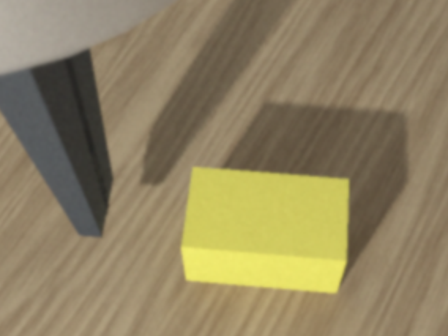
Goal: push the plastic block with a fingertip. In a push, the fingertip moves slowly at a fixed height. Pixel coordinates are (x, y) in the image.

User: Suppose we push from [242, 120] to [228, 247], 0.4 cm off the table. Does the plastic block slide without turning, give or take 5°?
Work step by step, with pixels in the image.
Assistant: In the image, it goes mostly down.
The center of mass is at [265, 230]. Projected to the push's height, it's at [264, 239].
The push's line passes left of the center of mass.
Pushing down, left of the center of mass, turns it counterclockwise.
Answer: No.
